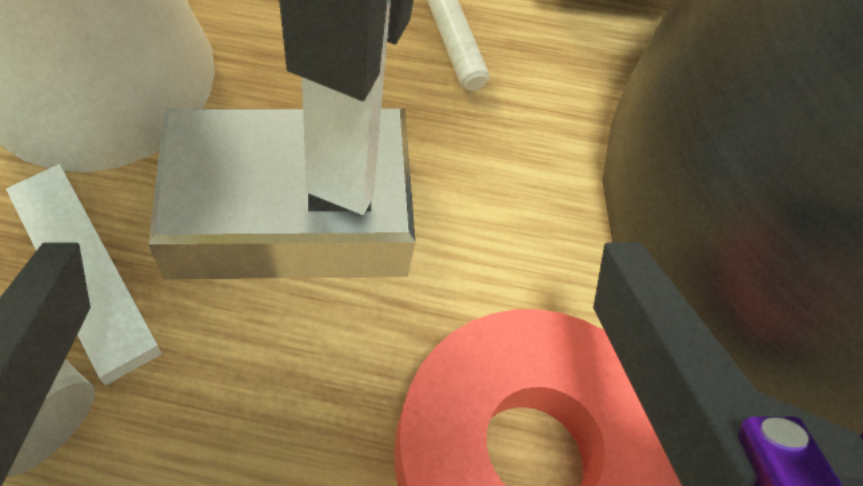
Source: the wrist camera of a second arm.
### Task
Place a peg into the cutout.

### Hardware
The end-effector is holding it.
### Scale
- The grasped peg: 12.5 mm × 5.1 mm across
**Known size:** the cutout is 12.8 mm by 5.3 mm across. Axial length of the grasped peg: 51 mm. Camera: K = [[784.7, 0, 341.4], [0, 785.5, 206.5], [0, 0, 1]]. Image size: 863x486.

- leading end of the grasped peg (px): (340, 194)
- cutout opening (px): (339, 200)
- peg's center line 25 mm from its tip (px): (341, 111)
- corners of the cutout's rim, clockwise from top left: (308, 189), (370, 188), (371, 211), (308, 211)
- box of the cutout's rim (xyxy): [308, 188, 371, 211]
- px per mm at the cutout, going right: 4.9
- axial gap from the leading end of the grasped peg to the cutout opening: 2 mm
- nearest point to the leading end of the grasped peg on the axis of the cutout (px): (339, 194)
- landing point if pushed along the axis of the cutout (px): (339, 200)
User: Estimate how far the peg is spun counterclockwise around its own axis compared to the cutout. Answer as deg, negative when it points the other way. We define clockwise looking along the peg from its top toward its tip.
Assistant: -27
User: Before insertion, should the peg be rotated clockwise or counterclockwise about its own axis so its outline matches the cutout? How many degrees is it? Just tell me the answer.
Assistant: counterclockwise, 27°
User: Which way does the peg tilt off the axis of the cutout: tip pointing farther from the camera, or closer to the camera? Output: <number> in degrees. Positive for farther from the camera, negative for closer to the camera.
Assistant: -4
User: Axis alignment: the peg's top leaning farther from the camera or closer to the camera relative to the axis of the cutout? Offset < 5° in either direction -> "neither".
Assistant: neither
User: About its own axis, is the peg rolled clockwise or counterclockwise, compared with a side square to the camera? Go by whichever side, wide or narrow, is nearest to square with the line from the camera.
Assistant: clockwise
